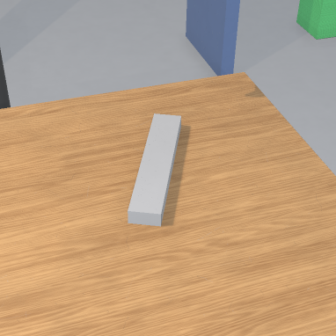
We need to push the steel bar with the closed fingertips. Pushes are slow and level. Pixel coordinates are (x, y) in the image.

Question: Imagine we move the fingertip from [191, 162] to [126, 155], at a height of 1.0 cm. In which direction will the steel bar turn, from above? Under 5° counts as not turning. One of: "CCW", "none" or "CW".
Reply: CCW
